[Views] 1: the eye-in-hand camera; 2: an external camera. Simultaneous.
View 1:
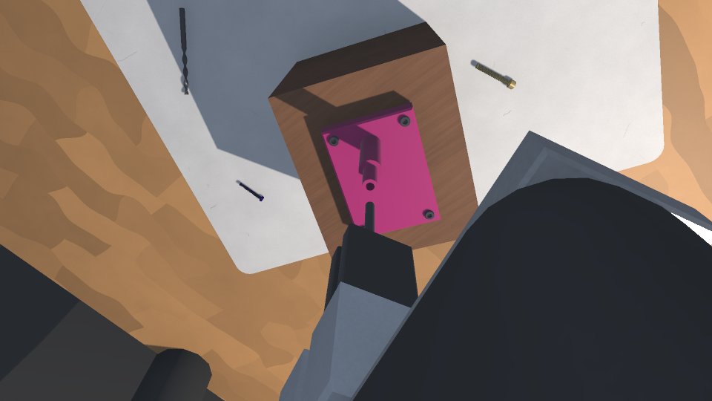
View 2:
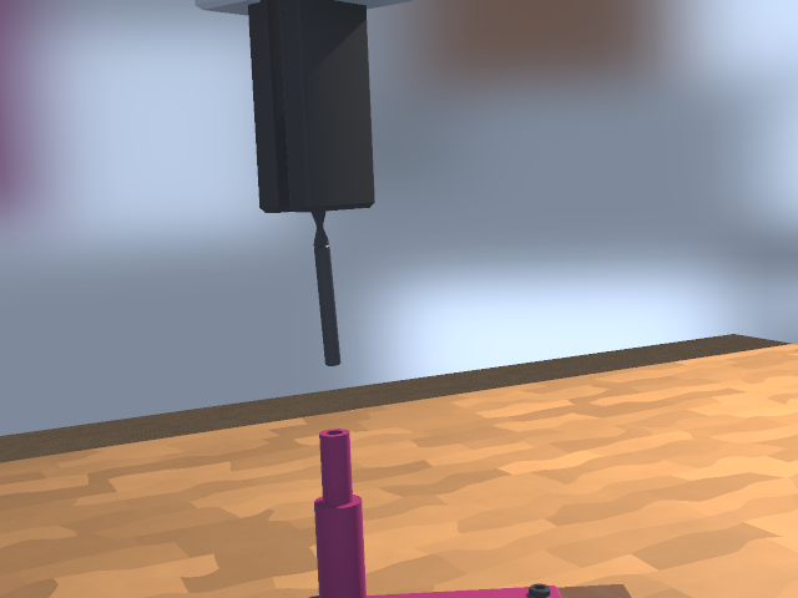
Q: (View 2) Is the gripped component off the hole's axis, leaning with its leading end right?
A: yes
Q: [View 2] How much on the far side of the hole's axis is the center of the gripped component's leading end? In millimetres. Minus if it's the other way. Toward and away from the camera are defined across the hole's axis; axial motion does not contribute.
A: 0
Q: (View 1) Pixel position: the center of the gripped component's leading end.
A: [369, 205]
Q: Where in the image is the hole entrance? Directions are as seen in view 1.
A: [370, 186]
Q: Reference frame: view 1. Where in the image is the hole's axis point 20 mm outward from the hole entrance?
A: [369, 209]
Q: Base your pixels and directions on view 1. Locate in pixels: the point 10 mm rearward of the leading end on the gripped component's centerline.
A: [369, 217]
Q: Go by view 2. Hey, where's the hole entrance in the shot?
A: [334, 432]
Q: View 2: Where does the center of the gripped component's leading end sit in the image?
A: [333, 365]
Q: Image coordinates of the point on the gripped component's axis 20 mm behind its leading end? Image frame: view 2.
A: [324, 276]
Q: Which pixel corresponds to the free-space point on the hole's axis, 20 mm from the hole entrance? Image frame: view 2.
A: [330, 345]
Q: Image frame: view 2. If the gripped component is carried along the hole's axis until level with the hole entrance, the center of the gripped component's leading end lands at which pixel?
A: [336, 432]
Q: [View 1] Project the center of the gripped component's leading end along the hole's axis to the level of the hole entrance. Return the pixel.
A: [370, 187]
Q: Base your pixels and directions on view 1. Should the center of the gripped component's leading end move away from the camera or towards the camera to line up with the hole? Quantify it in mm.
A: 0 mm
